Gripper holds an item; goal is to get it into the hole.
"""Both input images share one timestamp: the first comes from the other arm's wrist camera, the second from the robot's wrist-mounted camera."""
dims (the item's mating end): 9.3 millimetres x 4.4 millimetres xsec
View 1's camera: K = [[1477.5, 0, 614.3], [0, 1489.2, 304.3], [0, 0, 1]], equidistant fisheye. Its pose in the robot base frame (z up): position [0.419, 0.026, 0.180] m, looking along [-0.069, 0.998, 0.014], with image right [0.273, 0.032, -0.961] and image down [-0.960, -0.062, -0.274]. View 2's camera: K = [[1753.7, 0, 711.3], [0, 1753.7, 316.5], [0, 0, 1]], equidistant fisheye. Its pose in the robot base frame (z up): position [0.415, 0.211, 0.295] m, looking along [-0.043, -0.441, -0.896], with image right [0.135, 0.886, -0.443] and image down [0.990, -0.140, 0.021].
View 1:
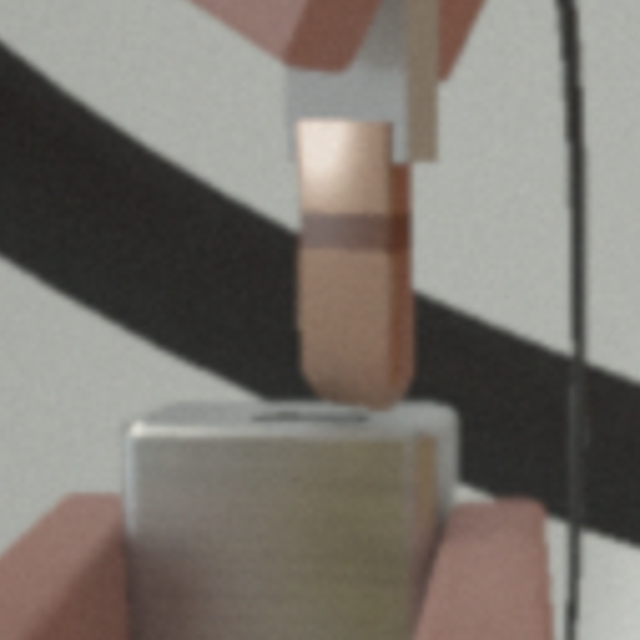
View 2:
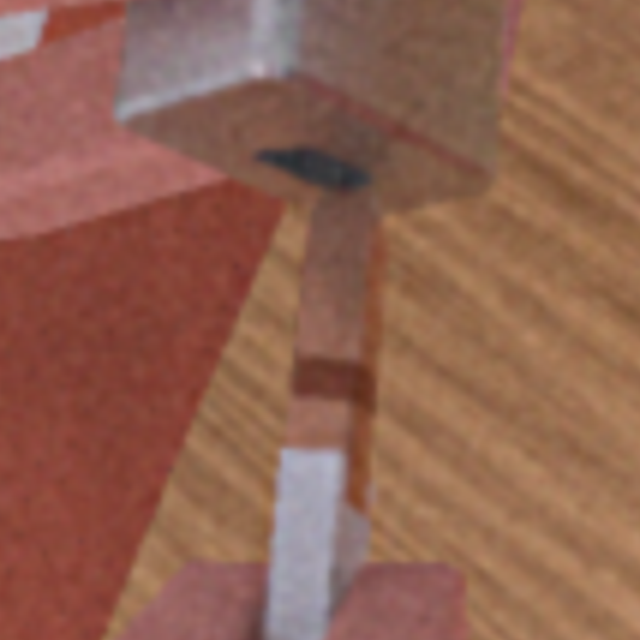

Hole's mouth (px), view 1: (312, 417)
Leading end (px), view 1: (364, 404)
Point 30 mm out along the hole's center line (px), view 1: (312, 28)
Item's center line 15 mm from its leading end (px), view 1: (360, 209)
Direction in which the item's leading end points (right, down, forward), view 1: [-0.01, 0.99, 0.13]
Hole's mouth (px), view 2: (318, 169)
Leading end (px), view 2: (355, 201)
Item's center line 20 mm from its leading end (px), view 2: (327, 487)
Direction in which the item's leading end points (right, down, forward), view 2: [0.05, -0.97, 0.25]
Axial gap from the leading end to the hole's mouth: 1.0 mm
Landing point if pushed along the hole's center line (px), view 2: (356, 187)
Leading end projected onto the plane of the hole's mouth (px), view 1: (364, 417)
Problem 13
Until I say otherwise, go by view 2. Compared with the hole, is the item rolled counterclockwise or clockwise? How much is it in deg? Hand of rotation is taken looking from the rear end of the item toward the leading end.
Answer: 29° clockwise
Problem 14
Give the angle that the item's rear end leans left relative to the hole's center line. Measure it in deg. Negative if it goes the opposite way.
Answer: 3
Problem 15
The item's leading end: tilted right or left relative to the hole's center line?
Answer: Right
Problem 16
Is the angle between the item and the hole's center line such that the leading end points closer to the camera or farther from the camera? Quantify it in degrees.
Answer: 3° closer
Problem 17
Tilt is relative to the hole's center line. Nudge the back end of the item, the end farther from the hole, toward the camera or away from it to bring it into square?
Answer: Toward the camera
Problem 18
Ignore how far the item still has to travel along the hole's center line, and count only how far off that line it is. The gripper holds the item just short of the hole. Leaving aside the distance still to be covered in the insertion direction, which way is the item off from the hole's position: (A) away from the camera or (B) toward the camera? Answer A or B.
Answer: A
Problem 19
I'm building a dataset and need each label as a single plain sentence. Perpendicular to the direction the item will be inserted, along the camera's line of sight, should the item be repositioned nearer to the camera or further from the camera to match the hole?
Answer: It should be repositioned nearer to the camera.
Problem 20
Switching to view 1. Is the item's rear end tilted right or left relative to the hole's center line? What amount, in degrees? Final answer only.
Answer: 1° left
